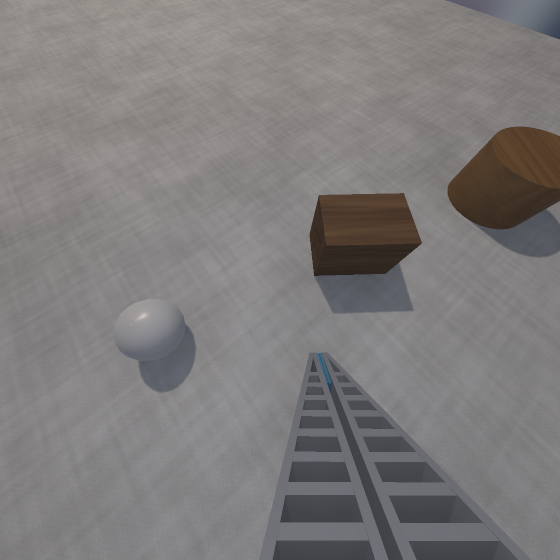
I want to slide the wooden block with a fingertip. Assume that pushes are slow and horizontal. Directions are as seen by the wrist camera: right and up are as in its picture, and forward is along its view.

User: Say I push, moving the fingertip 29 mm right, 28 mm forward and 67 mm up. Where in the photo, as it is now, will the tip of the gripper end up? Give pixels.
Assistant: (350, 252)

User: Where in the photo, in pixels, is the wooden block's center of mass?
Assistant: (355, 237)

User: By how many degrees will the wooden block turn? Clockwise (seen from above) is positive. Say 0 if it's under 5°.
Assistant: 0
